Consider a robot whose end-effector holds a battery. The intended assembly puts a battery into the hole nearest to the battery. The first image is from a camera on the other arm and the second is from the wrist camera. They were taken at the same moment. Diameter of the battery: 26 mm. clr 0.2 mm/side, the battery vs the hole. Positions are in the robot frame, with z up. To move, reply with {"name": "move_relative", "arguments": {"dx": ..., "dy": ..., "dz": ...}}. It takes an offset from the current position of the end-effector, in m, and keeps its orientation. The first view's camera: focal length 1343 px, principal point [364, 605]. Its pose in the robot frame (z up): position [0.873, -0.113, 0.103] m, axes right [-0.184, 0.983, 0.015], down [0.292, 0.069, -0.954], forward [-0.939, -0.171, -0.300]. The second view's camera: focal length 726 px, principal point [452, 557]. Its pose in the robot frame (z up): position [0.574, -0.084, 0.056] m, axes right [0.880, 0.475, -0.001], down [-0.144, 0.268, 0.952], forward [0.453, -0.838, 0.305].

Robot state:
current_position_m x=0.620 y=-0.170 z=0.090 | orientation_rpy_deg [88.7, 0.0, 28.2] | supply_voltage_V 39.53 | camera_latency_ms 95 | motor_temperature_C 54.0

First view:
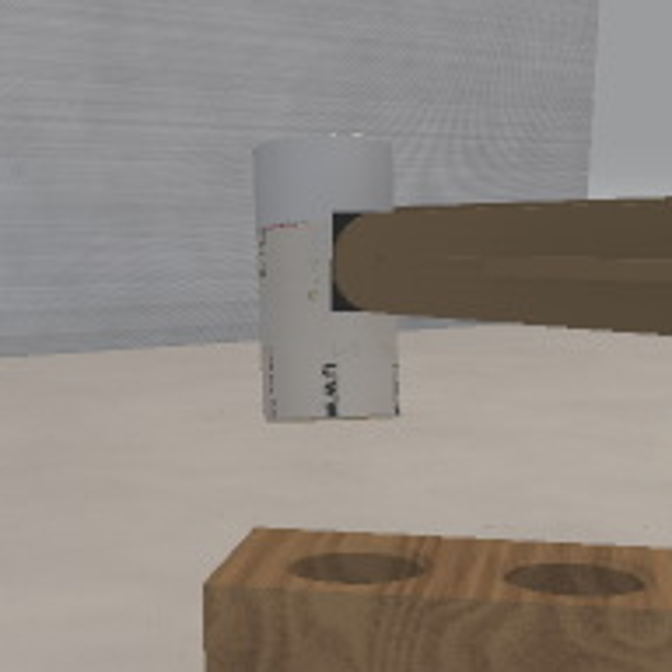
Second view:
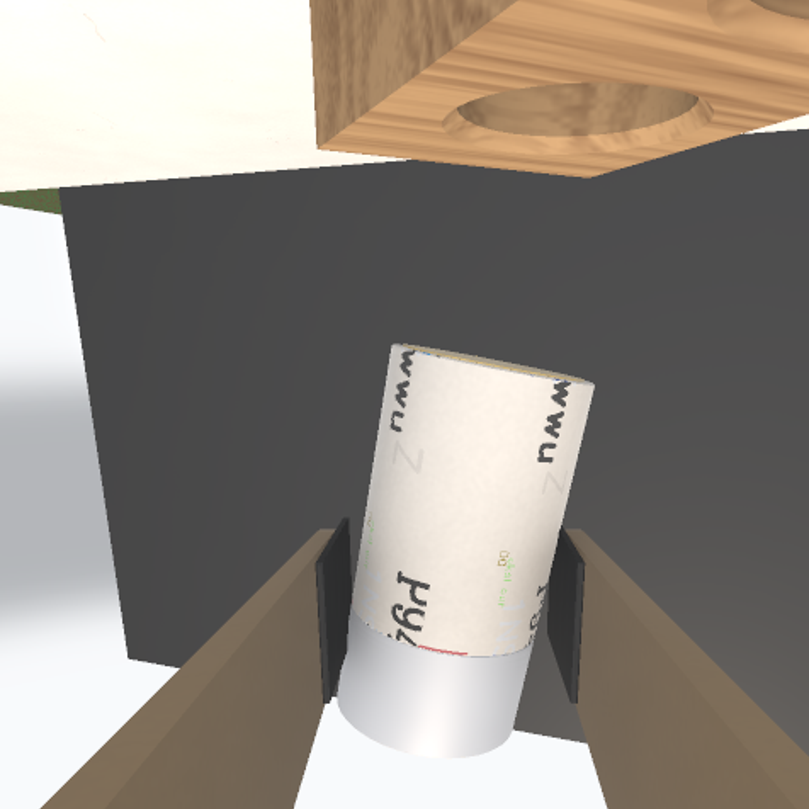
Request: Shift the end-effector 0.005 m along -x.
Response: {"name": "move_relative", "arguments": {"dx": -0.005, "dy": 0.000, "dz": 0.000}}
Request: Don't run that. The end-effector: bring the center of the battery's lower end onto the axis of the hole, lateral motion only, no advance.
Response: {"name": "move_relative", "arguments": {"dx": 0.006, "dy": 0.006, "dz": 0.000}}
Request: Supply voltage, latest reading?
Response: 39.53 V
